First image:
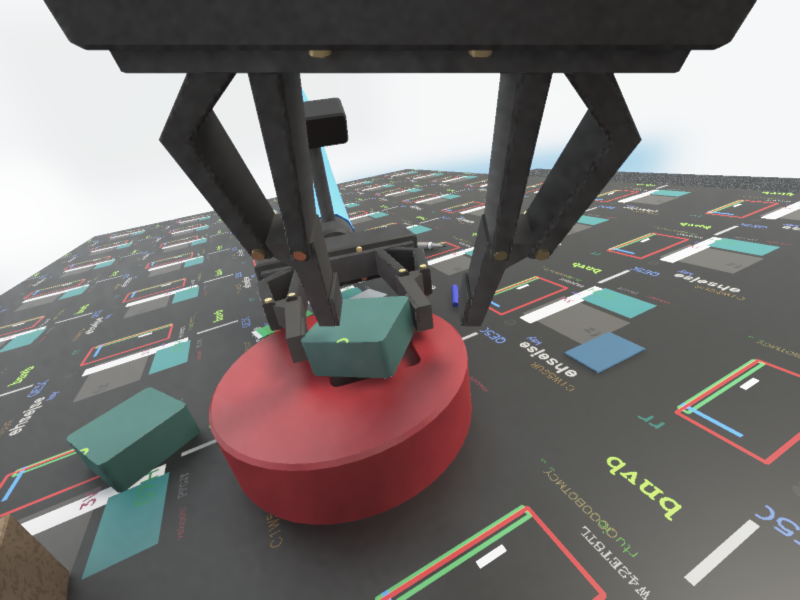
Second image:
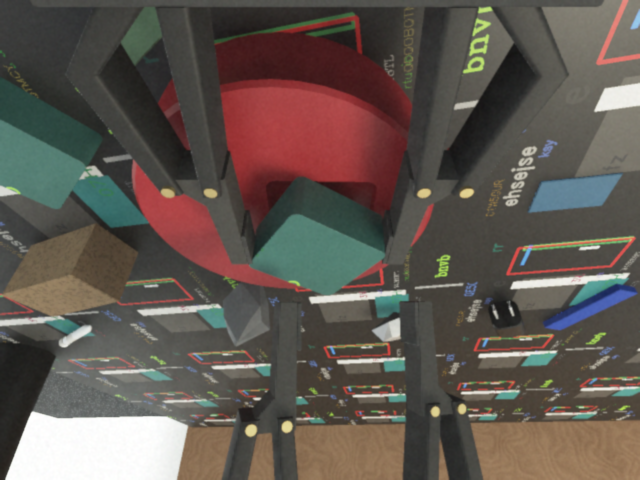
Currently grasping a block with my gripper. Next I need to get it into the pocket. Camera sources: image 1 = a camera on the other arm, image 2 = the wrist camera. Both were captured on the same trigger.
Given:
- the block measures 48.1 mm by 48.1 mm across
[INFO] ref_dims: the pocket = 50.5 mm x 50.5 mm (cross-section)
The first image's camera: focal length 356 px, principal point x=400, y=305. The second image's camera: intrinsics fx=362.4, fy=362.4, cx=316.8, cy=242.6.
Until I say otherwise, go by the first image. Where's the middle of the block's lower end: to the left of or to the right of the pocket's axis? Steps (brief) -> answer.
Leading end at x=366, y=350, pocket at x=369, y=351
Gap along the axis ≈ 2.2 mm
Pushed straight in, it lands at x=367, y=353
Its miss has a component of 2.8 px to the left
Scale that way ≈ 1.71 px/mm
Offset = 2.8 / 1.71 = 1.6 mm
=> left
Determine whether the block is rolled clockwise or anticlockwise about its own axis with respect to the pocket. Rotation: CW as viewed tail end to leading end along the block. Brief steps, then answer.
Across its leading end, its midline runs from x=330, y=350 to x=405, y=350
Matched to the pocket, that would run from x=326, y=363 to x=405, y=338
So it's rolled about 32° clockwise
=> clockwise
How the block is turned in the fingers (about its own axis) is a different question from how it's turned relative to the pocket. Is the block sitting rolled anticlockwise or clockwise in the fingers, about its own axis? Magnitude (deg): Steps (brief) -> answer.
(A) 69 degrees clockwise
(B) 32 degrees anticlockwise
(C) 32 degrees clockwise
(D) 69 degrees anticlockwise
Across its leading end, its midline runs from x=330, y=350 to x=405, y=350
Square in the fingers, that would run from x=326, y=363 to x=405, y=338
So it's rolled about 32° clockwise
=> C
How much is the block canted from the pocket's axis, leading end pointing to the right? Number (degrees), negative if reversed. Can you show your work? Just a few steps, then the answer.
Leading end at x=366, y=350
20 mm back along its center line: x=358, y=321
If it were straight, that would be at x=359, y=320
The difference has a component of 1.8 px to the left
At about 1.81 px/mm, that's 1.8 / 1.81 = 1.0 mm
Its tail end leans asin(1.0 / 20) = 3° that way, so its leading end points to the right
=> 3
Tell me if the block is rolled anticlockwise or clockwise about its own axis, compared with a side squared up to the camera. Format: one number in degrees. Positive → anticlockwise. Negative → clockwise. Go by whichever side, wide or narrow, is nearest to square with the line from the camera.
-31
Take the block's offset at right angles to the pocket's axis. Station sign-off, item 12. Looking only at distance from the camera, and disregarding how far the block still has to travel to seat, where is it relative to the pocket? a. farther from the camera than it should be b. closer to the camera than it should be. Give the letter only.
b
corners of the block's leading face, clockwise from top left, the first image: x=347, y=329, x=416, y=327, x=392, y=378, x=311, y=375
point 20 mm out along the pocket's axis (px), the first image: x=363, y=321
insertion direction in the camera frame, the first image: [0.15, 0.88, 0.44]
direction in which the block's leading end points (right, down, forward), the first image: [0.20, 0.88, 0.44]
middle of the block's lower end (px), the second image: x=317, y=224
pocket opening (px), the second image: x=320, y=218
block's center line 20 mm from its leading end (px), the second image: x=314, y=256
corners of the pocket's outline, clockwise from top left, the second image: x=264, y=180, x=378, y=182, x=366, y=248, x=275, y=247
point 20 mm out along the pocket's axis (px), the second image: x=320, y=251
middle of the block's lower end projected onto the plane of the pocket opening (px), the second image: x=317, y=220
